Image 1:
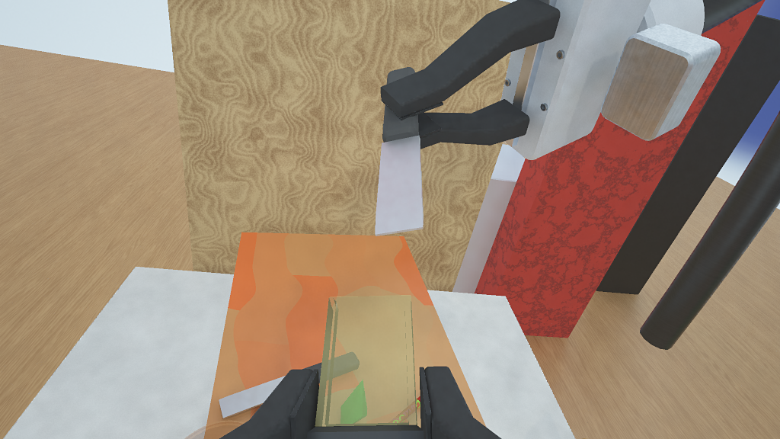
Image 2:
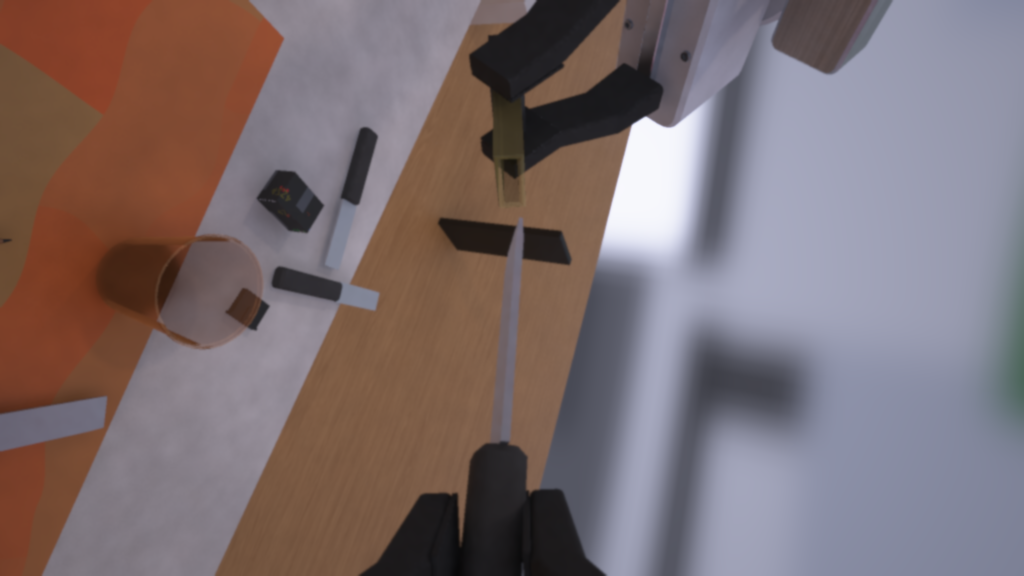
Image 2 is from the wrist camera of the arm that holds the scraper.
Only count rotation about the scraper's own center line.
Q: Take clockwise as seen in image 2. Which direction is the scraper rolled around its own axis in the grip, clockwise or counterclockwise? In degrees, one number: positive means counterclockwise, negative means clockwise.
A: -13
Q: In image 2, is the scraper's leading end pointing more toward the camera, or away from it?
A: Away
